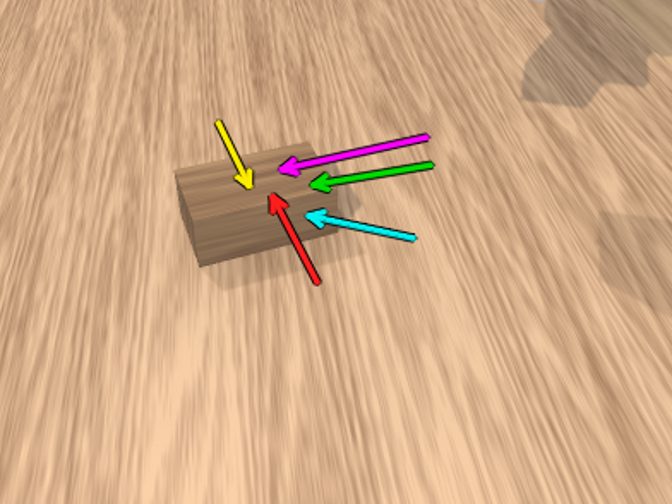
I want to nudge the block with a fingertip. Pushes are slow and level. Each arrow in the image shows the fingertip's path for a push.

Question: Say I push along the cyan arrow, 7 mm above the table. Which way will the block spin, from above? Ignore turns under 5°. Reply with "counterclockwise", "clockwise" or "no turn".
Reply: counterclockwise
